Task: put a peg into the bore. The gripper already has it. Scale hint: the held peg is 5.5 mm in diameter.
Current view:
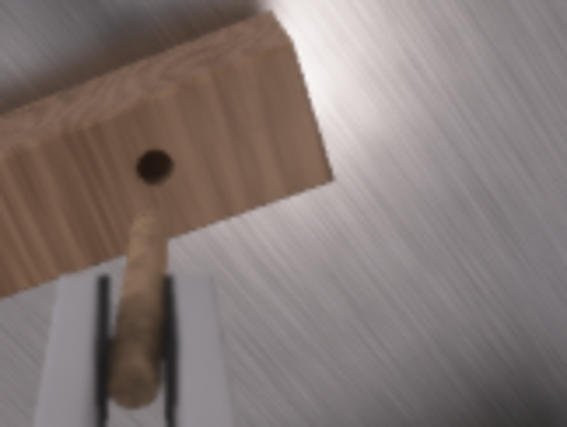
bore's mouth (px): x=155, y=168
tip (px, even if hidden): x=150, y=227
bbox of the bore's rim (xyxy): [136, 150, 173, 185]
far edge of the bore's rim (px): x=156, y=185
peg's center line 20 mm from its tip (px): x=145, y=276
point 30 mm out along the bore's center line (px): x=159, y=244
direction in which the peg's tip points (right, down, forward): [0.05, -0.41, 0.91]
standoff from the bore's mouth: 12.2 mm
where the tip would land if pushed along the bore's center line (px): x=149, y=197
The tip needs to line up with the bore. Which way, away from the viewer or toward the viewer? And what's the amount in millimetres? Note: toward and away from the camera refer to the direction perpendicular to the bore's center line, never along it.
4.8 mm toward
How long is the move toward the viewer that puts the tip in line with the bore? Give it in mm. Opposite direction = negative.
4.8
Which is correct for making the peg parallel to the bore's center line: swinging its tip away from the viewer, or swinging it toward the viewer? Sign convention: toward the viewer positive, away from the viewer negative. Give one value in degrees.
4
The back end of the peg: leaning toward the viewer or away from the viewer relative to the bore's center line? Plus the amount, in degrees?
4° toward
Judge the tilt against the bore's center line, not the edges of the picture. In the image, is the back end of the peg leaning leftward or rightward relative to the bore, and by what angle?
Leftward, 3°
